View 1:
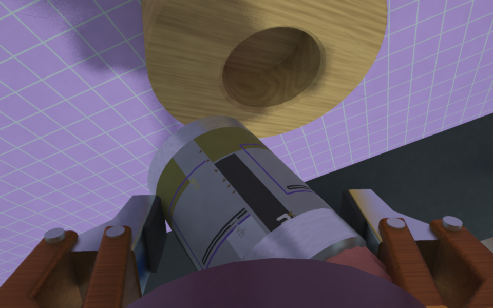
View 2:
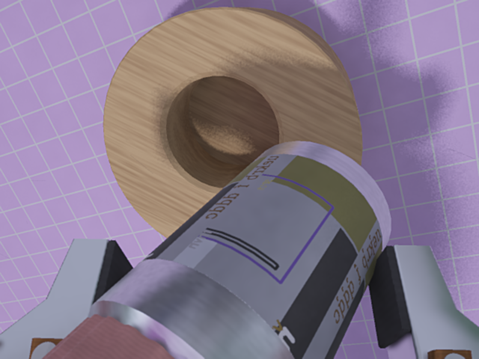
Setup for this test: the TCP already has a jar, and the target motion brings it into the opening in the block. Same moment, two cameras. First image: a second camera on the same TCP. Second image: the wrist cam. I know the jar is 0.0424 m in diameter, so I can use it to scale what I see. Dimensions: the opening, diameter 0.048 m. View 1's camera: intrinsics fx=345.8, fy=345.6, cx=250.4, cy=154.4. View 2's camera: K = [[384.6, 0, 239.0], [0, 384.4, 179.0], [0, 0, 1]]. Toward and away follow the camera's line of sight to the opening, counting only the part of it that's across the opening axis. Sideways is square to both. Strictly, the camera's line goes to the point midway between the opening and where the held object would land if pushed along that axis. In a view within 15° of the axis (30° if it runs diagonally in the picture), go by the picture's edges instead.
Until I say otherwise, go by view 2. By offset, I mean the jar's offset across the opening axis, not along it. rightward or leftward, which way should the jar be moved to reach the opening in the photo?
leftward
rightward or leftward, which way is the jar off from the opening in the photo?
rightward
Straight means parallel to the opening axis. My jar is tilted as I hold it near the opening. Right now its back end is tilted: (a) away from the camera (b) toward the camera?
a
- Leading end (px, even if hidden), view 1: [200, 162]
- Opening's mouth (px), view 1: [273, 74]
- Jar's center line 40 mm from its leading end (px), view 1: [262, 239]
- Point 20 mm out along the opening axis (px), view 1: [285, 104]
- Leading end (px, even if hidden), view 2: [315, 205]
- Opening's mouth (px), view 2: [219, 136]
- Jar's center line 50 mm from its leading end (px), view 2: [210, 343]
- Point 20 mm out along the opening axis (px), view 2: [205, 153]
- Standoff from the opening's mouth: 0.045 m
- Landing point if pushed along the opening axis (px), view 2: [320, 152]
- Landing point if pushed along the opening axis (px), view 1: [186, 81]
